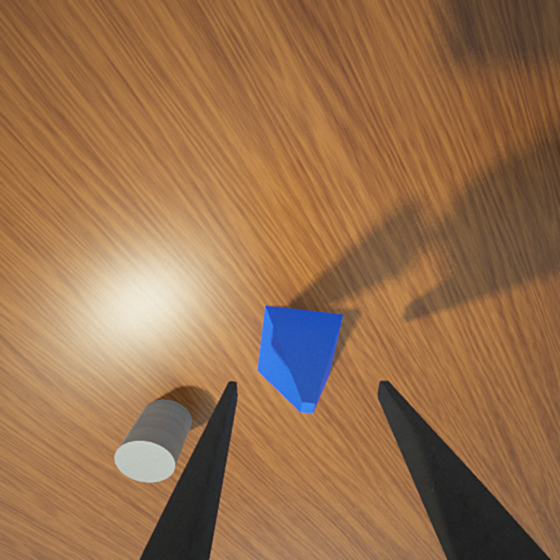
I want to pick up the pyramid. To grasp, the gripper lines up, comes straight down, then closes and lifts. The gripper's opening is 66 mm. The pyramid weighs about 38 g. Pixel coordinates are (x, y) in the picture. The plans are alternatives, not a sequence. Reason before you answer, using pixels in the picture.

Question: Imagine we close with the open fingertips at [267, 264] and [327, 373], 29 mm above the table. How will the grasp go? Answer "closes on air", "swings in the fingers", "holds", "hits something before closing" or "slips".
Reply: Way in: a finger hits the pyramid at [320, 389].
Answer: hits something before closing

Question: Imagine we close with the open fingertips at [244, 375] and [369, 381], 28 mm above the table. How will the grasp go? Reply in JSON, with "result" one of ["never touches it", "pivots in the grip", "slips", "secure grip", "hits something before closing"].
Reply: Way in: clear.
The fingers overlap it by 21 mm from their tips.
Width at the pads: 24 mm
Once gripped, the pads press on it about 25° from head-on.
Weight: about 38 g
Center of mass: [300, 357], 3 mm horizontally from the middle of where it's gripped
The pads can hold that.
Answer: {"result": "secure grip"}

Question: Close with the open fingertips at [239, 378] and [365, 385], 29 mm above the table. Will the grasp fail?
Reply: Way in: clear.
The fingers overlap it by 20 mm from their tips.
Width at the pads: 22 mm
Once gripped, the pads press on it about 25° from head-on.
Weight: about 38 g
Center of mass: [300, 357], 4 mm horizontally from the middle of where it's gripped
The pads can hold that.
Answer: No.
